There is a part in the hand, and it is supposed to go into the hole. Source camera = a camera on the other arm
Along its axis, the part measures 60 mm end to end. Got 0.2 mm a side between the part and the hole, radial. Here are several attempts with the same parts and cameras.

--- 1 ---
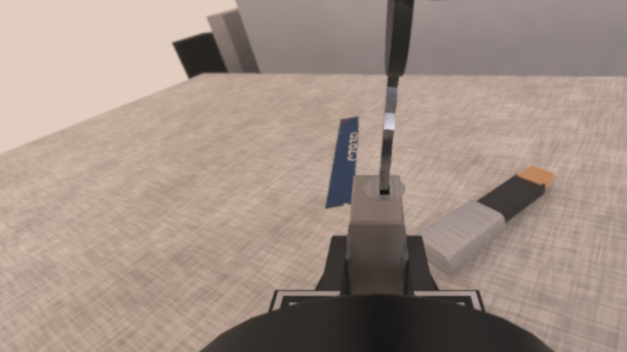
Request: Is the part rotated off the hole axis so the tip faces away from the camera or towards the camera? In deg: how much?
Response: Towards, 0.8 degrees

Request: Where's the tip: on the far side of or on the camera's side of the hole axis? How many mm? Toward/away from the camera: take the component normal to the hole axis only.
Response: Camera's side, 2.5 mm

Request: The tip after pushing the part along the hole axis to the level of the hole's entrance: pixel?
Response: (383, 192)

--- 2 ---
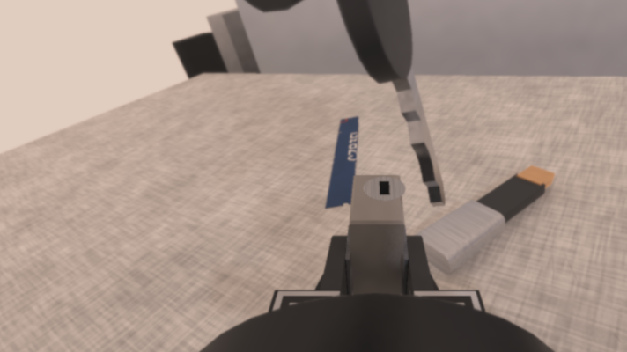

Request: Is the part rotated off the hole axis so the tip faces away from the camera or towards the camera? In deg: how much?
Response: Away, 9.2 degrees

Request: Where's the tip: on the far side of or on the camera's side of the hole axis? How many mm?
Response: Camera's side, 21.8 mm

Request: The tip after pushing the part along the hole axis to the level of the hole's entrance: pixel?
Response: (434, 240)

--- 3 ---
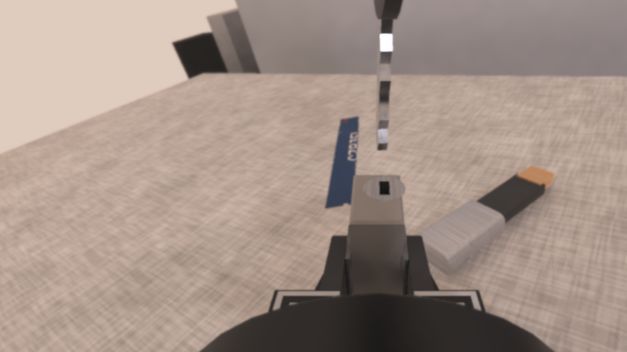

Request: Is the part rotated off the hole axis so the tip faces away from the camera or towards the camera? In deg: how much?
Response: Towards, 1.6 degrees

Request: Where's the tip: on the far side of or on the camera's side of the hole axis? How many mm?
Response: Far side, 0.8 mm

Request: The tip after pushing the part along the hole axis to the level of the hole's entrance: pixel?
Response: (381, 186)

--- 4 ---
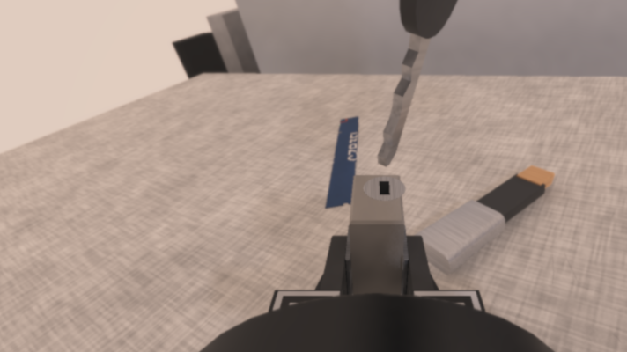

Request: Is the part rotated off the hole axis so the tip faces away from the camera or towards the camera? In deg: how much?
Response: Towards, 3.8 degrees

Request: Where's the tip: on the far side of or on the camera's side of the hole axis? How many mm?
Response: Camera's side, 4.6 mm

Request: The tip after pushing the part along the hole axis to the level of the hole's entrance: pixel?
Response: (383, 196)

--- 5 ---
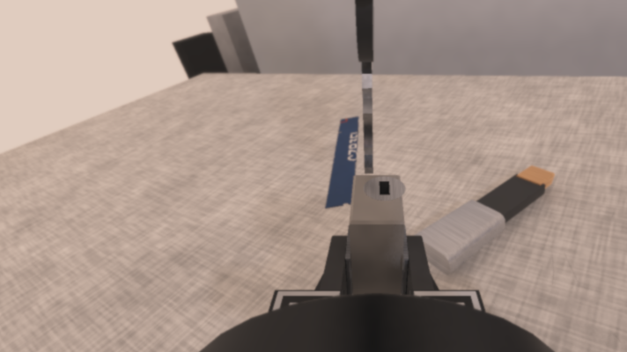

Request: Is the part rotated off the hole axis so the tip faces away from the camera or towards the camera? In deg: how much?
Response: Towards, 3.6 degrees

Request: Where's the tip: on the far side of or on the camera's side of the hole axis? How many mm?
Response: Far side, 5.8 mm

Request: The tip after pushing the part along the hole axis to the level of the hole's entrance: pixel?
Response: (369, 177)

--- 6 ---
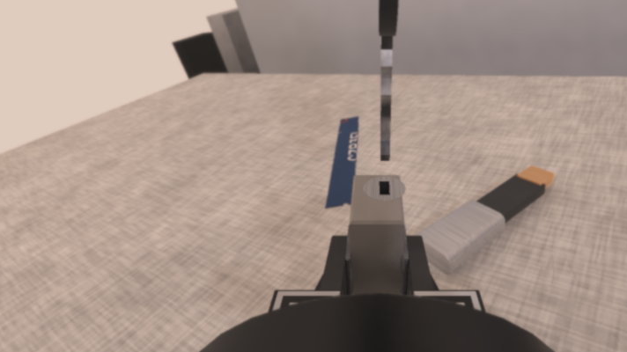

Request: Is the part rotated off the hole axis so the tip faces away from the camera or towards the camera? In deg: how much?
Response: 0.0 degrees

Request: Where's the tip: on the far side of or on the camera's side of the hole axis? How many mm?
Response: 0.0 mm

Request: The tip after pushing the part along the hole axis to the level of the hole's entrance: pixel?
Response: (384, 188)

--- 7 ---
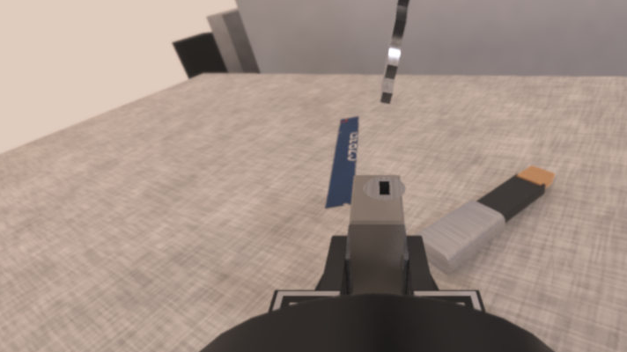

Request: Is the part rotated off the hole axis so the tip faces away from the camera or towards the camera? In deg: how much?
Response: Towards, 13.8 degrees

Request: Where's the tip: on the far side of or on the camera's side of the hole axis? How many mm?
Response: Far side, 4.1 mm

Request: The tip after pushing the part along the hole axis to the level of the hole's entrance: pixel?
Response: (383, 180)

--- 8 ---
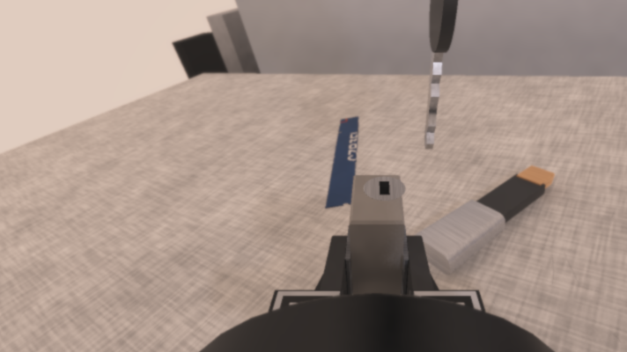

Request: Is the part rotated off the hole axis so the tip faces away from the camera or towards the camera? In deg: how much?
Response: 0.0 degrees

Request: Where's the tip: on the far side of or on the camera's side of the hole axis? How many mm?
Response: Far side, 27.3 mm

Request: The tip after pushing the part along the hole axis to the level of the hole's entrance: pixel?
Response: (428, 147)
